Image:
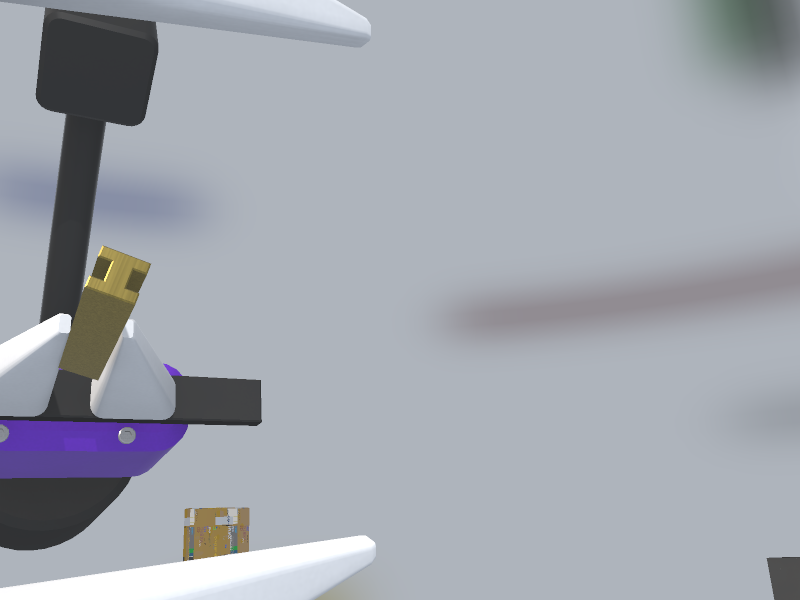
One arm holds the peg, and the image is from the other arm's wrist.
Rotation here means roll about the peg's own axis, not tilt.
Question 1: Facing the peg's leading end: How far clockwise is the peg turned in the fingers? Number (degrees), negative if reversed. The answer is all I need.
16
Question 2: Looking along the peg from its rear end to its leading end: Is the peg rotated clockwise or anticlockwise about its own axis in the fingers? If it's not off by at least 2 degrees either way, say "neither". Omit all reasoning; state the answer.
Anticlockwise
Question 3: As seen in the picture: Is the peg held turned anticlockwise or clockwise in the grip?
Clockwise
